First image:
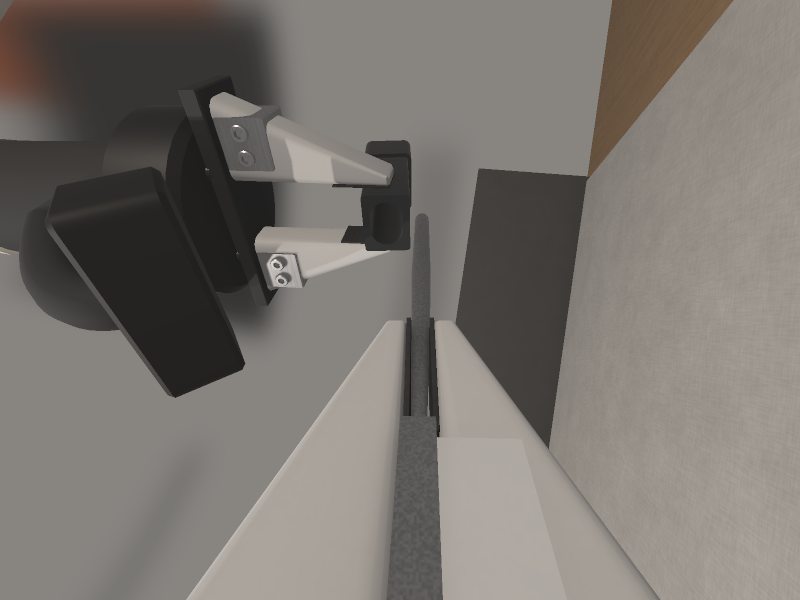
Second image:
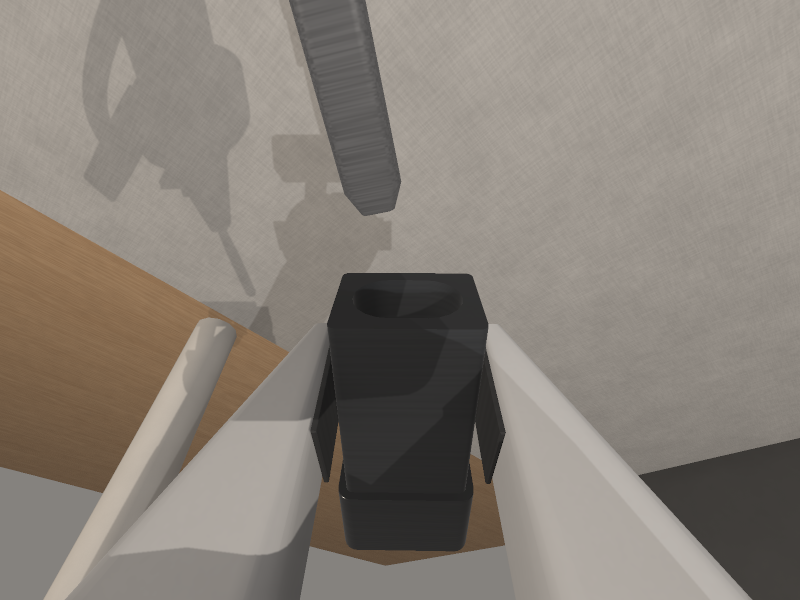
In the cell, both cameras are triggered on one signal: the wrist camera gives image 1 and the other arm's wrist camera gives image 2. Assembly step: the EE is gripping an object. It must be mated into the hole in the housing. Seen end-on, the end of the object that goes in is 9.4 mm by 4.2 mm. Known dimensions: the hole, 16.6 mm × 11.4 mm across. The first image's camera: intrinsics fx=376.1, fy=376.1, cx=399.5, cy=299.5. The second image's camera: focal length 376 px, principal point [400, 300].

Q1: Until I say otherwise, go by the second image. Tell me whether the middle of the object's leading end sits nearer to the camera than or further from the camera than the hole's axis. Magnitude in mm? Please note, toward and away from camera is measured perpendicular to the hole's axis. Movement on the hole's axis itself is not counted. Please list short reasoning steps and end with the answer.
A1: The second image: leading end at [378, 210], hole at [407, 297]
The first image: leading end at [422, 224], hole at [386, 224]
Let g be the gap along the axis, d the offset away from the second image's camera, and s the offset to the right in the second image
s ≈ -4.4 mm
In the second image it looks 14.3 mm out along the axis: 0.87 g + 0.5 d + 0.02 s = 14.3
In the first image it looks 11.5 mm across the axis (right is positive): 0.99 d + 0.13 s = 11.5
Solving: g = 9.5 mm, d = 12.2 mm
Final answer: Further, 12.2 mm
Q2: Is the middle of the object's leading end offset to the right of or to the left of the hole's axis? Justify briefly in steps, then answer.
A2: Leading end at [378, 210], hole at [407, 297]
Gap along the axis ≈ 9.6 mm
Pushed straight in, it lands at [379, 263]
Its miss has a component of 26.9 px to the left
Scale that way ≈ 6.06 px/mm
Offset = 26.9 / 6.06 = 4.4 mm
Final answer: Left
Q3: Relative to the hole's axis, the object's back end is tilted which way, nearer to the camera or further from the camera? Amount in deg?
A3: Nearer, 3 deg
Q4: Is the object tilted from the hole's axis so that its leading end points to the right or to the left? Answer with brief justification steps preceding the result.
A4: Leading end at [378, 210]
20 mm back along its center line: [344, 73]
If it were straight, that would be at [373, 69]
The difference has a component of 28.6 px to the left
At about 7.25 px/mm, that's 28.6 / 7.25 = 3.9 mm
Its back end leans asin(3.9 / 20) = 11° that way, so its leading end points to the right
Final answer: Right
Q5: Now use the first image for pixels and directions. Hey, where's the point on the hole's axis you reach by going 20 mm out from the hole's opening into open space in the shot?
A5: [385, 255]
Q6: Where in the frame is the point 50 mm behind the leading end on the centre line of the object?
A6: [420, 297]
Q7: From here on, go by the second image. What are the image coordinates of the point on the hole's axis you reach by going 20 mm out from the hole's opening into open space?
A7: [408, 158]
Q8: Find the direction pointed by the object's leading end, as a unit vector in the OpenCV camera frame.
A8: [0.20, 0.82, 0.54]
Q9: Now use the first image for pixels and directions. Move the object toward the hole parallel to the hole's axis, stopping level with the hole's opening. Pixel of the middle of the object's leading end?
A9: [420, 210]
